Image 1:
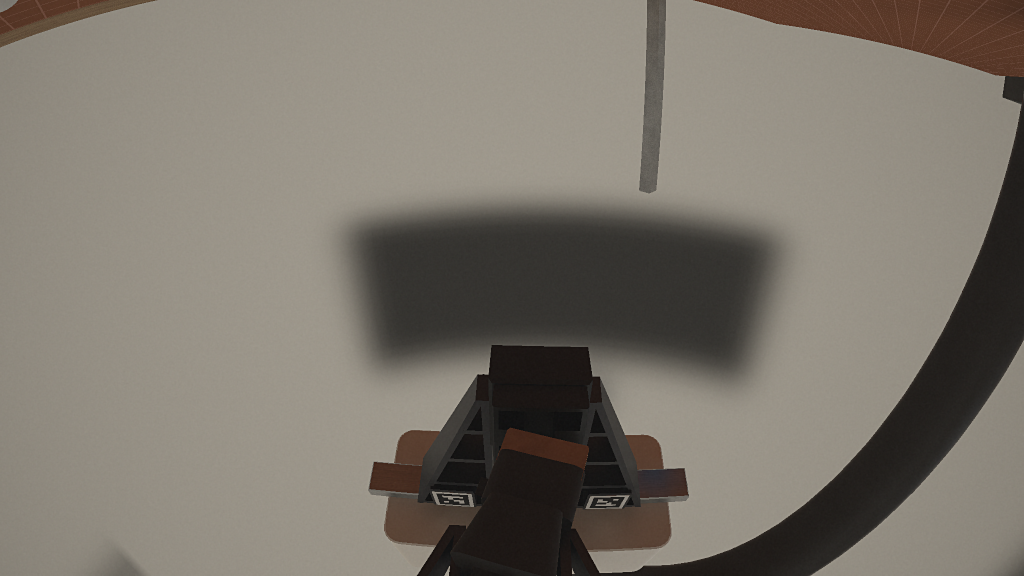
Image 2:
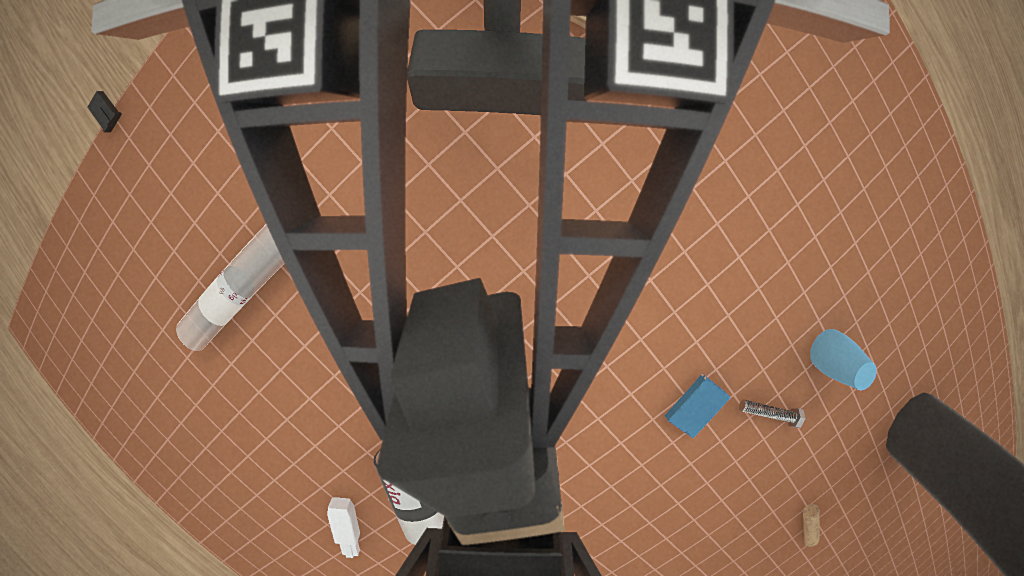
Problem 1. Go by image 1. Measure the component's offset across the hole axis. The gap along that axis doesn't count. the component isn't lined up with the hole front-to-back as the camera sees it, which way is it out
back, away from the camera
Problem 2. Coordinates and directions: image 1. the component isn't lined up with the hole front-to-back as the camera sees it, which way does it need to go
forward, toward the camera
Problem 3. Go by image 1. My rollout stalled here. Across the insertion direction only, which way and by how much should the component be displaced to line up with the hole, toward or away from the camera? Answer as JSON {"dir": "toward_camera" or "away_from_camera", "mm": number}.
{"dir": "toward_camera", "mm": 1}
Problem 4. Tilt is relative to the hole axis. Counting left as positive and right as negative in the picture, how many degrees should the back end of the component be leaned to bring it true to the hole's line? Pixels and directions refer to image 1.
-16°
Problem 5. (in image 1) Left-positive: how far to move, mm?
2 mm
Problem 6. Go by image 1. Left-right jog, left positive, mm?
2 mm
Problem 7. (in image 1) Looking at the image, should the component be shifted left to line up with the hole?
Yes
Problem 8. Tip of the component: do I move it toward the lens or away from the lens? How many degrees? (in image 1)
Away from the lens, 11°
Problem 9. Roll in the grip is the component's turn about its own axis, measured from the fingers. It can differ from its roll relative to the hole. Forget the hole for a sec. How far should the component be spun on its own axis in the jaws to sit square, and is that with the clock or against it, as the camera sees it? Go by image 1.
2 degrees with the clock
